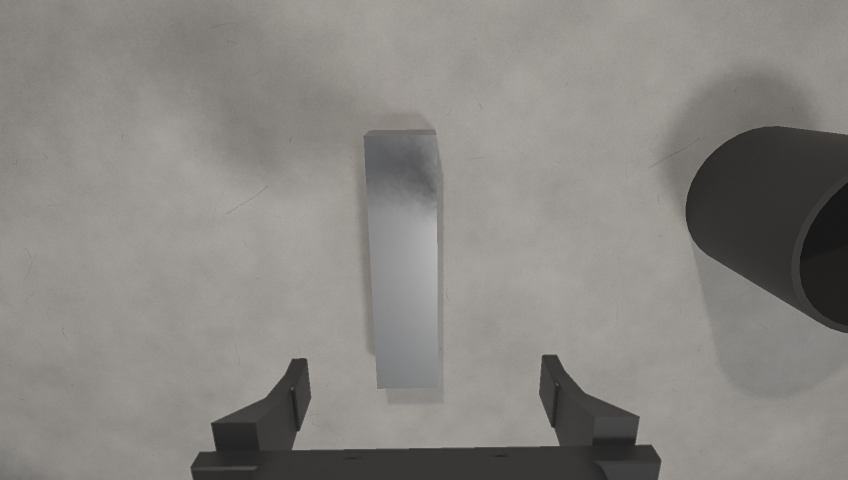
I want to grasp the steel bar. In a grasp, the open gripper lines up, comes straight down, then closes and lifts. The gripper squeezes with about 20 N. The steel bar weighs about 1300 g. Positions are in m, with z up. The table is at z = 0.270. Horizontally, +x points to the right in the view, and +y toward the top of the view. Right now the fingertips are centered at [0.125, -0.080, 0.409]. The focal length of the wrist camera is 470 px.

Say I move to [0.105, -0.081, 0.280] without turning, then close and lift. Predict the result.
It's held firmly, and lifts cleanly.

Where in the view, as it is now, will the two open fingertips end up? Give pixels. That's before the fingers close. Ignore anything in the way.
[324, 253] and [455, 251]

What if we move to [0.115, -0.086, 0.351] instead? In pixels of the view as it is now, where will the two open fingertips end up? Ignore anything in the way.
[317, 316] and [487, 314]

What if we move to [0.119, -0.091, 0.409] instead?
[295, 406] and [520, 403]
